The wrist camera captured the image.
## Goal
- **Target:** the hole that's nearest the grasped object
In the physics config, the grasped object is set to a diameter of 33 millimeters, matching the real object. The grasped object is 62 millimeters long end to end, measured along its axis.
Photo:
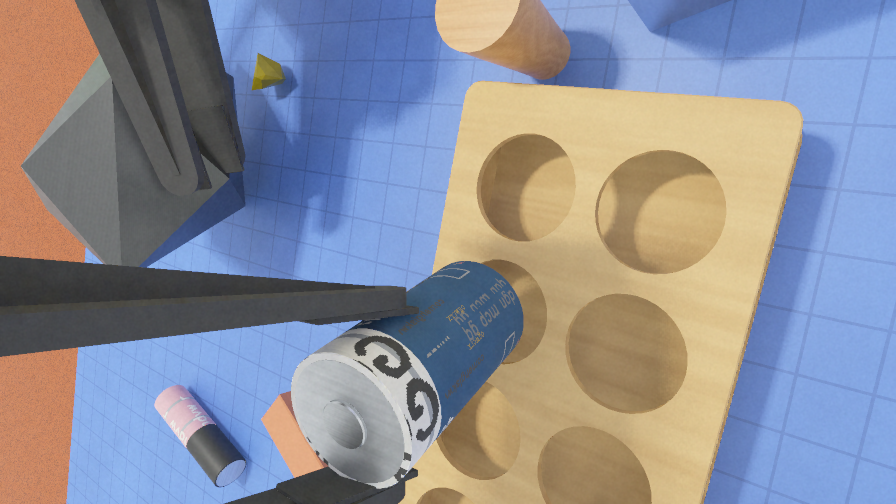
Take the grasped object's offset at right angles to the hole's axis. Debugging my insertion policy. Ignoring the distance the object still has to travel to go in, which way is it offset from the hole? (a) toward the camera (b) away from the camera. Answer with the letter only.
b
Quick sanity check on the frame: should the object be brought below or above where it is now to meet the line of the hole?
Below
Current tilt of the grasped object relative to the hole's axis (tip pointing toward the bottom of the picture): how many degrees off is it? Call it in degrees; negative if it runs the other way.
-16.6
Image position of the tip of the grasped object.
(474, 311)
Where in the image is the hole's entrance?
(498, 311)
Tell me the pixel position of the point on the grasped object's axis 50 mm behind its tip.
(377, 396)
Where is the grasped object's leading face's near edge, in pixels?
(520, 300)
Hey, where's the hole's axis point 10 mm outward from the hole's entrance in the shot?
(482, 315)
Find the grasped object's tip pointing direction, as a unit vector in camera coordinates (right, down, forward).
[0.50, -0.30, 0.82]
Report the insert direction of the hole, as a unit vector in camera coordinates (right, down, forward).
[0.55, -0.01, 0.83]
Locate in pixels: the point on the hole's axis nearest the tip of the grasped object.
(480, 316)
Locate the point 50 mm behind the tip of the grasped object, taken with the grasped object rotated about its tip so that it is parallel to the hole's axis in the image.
(364, 334)
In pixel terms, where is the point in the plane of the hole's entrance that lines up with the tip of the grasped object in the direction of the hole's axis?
(492, 307)
